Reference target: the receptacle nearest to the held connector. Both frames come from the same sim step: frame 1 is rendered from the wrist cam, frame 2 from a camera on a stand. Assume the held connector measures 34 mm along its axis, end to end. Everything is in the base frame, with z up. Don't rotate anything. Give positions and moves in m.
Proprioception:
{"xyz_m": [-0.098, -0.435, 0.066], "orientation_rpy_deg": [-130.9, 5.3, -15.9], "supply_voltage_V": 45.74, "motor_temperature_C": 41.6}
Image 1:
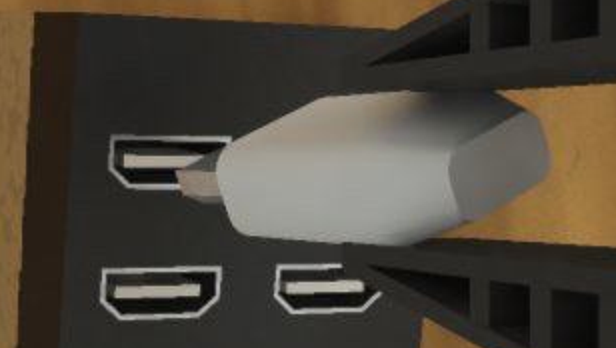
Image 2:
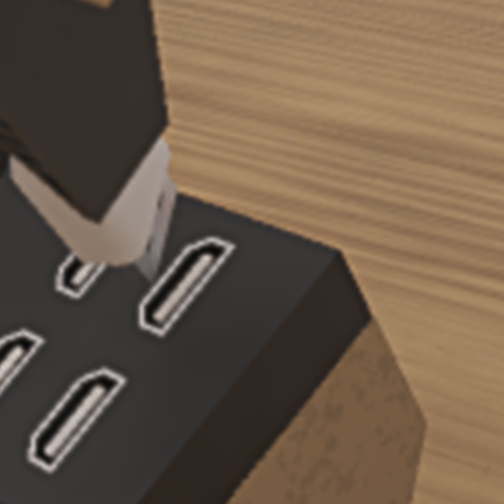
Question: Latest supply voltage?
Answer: 45.74 V
